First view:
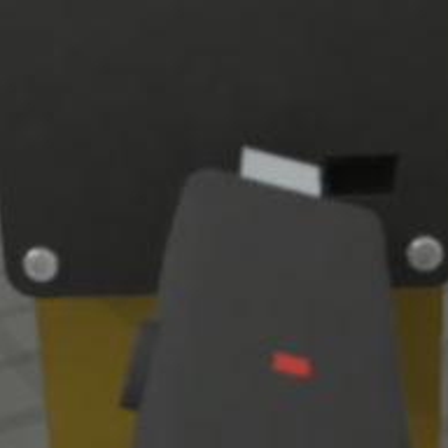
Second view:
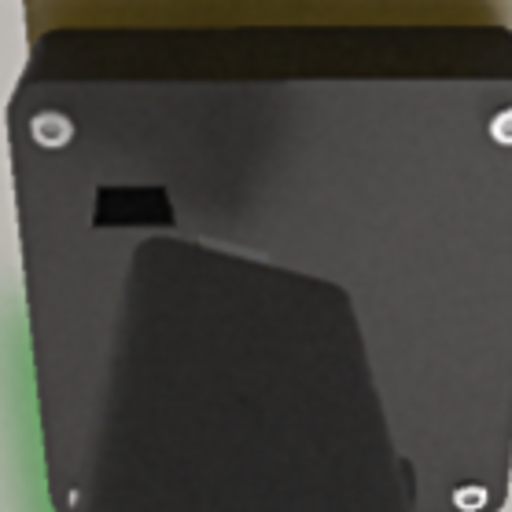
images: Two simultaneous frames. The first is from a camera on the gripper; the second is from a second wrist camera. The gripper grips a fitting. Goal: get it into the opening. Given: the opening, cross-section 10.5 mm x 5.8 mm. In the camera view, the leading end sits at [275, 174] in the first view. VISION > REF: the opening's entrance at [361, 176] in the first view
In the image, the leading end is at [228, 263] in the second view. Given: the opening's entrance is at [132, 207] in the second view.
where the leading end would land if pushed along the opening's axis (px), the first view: [274, 157]
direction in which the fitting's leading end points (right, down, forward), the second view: [-0.03, -0.26, 0.97]

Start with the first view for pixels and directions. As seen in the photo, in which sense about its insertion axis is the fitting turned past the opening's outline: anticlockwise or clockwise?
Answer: clockwise

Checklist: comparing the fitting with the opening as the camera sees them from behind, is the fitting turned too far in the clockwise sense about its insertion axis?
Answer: Yes
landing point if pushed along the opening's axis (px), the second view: [229, 228]

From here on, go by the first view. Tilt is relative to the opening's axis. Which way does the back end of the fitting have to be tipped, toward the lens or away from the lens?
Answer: Toward the lens

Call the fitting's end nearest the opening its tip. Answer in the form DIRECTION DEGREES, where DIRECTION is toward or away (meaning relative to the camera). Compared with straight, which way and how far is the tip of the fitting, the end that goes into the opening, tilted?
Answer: toward 11

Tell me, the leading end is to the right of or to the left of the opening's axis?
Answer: left

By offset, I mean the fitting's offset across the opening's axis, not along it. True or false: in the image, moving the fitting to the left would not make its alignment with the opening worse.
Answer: False
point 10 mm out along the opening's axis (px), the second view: [124, 251]
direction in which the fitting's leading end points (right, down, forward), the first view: [0.03, -0.49, 0.87]
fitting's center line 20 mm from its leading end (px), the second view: [231, 339]
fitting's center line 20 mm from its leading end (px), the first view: [272, 260]
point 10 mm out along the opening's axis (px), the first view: [368, 200]

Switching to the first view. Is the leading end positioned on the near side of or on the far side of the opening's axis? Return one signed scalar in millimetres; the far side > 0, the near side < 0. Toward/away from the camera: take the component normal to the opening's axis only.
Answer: -5

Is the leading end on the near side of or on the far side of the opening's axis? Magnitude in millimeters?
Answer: 5 mm to the near side
